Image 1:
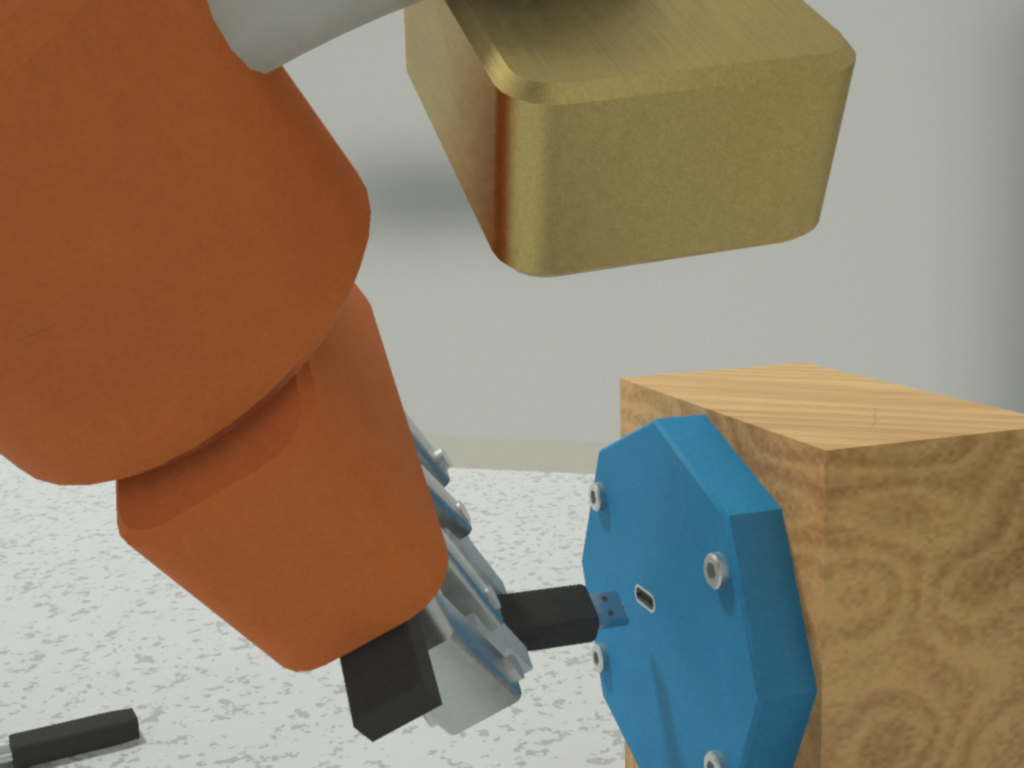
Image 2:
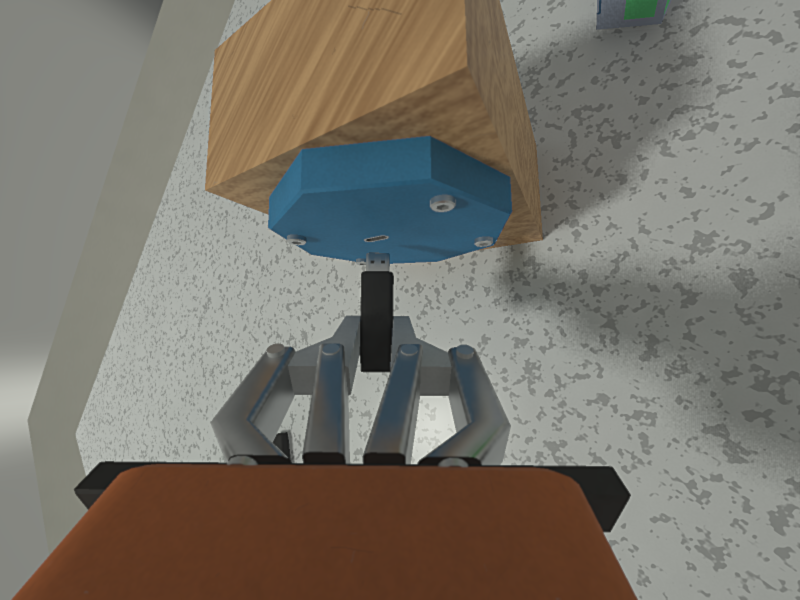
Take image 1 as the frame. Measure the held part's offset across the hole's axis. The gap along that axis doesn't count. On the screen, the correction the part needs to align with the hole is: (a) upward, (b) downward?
(a) upward
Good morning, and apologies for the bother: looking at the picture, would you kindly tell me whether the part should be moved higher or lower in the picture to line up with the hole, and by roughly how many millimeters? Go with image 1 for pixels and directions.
Higher, by 1.2 mm
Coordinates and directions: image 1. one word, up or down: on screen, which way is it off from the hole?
down
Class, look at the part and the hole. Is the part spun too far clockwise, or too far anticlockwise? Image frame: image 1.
clockwise
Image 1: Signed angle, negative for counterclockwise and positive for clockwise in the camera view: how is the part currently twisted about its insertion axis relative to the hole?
30°
